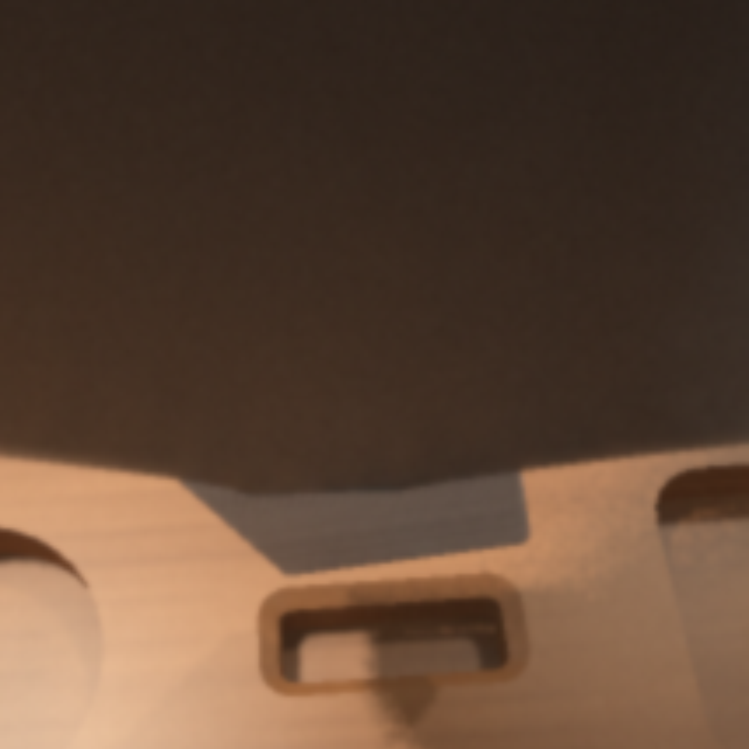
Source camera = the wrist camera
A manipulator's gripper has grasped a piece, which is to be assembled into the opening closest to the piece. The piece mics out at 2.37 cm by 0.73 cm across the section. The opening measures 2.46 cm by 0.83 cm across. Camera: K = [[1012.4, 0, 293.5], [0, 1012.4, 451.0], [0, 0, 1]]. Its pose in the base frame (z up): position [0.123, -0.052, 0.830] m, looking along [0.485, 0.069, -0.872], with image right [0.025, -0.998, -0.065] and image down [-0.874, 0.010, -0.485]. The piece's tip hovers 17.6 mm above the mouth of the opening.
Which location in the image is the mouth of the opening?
[391, 633]
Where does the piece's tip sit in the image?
[398, 523]
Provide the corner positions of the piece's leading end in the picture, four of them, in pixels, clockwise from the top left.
[275, 505], [520, 468], [532, 544], [279, 578]
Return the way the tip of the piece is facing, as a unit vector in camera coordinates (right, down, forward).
[0.25, 0.34, 0.91]
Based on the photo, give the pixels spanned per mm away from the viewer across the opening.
9.0
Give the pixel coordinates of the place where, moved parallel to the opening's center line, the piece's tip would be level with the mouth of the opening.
[394, 592]
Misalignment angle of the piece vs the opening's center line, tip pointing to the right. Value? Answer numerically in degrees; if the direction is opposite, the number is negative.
10
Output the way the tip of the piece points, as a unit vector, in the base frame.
[0.15, -0.18, -0.97]
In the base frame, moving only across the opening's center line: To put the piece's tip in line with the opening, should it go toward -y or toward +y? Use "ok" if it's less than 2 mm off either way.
ok
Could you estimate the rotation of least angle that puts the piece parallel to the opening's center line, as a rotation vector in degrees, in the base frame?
[11, 9, 0]
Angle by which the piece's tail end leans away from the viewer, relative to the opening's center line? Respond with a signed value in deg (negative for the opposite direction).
-10
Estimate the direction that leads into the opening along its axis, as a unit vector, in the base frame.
[0.00, 0.00, -1.00]
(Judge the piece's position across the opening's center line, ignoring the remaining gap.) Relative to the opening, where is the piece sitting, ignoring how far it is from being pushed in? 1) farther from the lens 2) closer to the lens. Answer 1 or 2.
1
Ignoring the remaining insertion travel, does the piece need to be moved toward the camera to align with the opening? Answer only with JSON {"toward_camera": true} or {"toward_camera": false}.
{"toward_camera": true}
